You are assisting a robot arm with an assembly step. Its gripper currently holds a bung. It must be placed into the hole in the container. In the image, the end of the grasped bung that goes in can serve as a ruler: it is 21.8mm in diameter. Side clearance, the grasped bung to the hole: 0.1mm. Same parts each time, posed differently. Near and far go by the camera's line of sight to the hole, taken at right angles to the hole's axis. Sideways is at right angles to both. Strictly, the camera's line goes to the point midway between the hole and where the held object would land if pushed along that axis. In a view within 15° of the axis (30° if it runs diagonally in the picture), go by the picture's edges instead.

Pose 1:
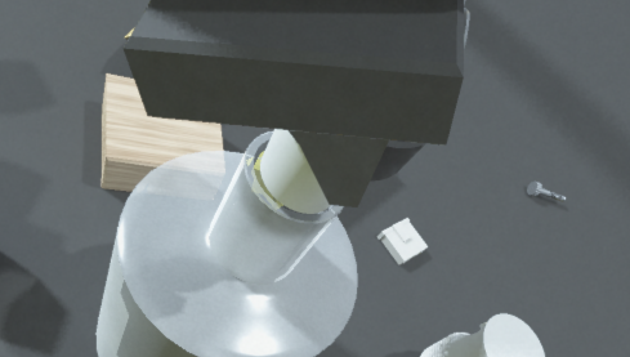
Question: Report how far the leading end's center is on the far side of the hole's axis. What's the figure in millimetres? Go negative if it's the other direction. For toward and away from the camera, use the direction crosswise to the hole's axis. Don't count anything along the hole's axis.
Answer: -2.5

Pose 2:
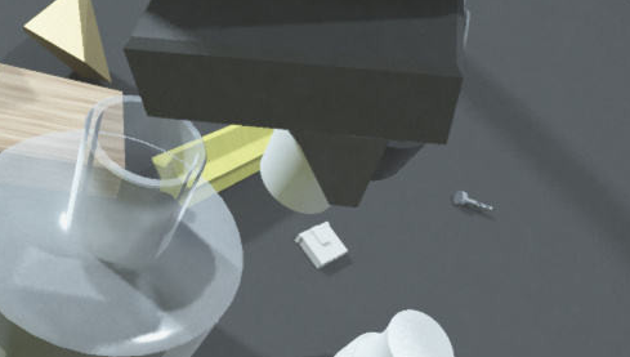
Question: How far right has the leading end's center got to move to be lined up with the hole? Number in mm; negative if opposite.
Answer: -32.8

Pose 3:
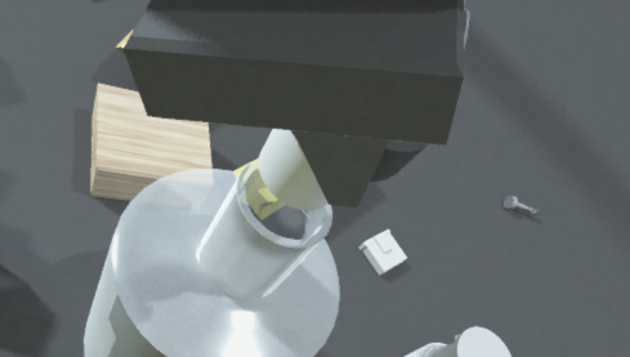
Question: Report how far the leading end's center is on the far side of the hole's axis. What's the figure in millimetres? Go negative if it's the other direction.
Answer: -2.3
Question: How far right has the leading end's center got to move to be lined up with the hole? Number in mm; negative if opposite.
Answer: +1.8
